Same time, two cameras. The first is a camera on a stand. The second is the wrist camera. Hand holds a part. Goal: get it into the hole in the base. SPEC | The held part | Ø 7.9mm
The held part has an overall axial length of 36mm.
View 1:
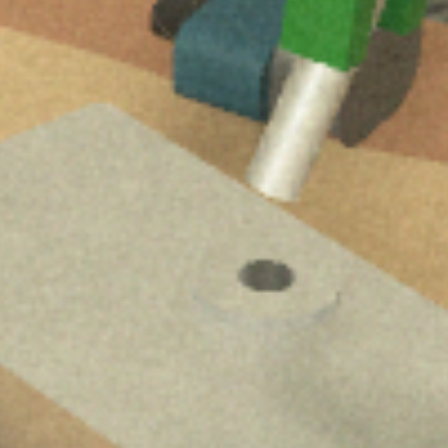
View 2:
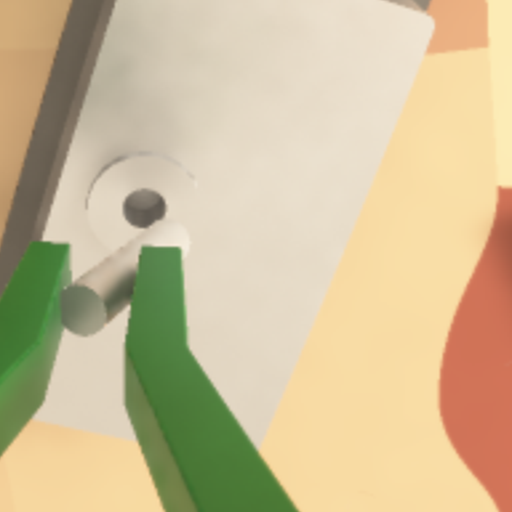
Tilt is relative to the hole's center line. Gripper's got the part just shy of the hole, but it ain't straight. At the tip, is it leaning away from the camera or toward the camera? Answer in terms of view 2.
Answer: Away

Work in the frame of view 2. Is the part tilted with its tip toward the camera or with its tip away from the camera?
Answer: It's tilted 13° with its tip away from the camera.

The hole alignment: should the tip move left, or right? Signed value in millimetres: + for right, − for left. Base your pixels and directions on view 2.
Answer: -3.3

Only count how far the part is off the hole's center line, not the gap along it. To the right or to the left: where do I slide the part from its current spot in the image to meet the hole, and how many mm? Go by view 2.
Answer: To the left, 3.3 mm

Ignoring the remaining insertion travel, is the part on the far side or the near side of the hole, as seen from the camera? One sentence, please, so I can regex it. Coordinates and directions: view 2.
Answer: It is on the near side.

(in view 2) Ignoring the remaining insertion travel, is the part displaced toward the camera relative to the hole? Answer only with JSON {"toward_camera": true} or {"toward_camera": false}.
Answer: {"toward_camera": true}
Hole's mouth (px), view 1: [266, 276]
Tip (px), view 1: [271, 189]
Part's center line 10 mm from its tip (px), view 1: [300, 122]
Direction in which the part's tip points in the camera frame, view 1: [-0.39, 0.85, 0.34]
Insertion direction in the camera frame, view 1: [-0.05, 0.77, 0.64]
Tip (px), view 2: [168, 240]
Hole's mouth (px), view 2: [144, 208]
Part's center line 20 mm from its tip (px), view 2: [124, 276]
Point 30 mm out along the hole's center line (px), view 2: [155, 287]
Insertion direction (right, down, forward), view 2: [-0.14, -0.36, 0.92]
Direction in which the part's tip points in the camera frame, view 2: [0.28, -0.18, 0.94]
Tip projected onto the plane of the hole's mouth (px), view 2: [161, 201]
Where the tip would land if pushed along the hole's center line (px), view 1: [264, 289]
